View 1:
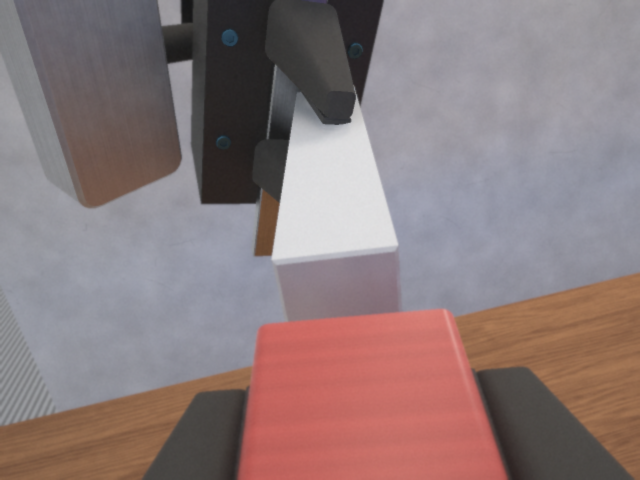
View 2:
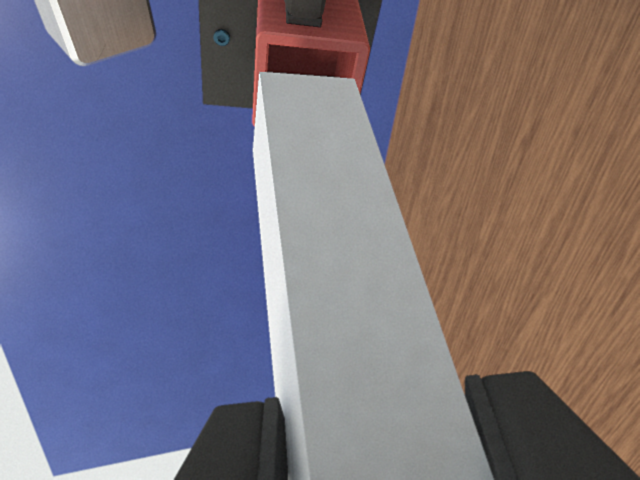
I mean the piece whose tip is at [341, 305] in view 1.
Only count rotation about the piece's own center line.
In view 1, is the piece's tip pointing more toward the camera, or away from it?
toward
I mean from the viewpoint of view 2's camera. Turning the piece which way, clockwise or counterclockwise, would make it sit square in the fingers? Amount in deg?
17° counterclockwise
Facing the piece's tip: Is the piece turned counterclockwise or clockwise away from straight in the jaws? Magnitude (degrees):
17° counterclockwise
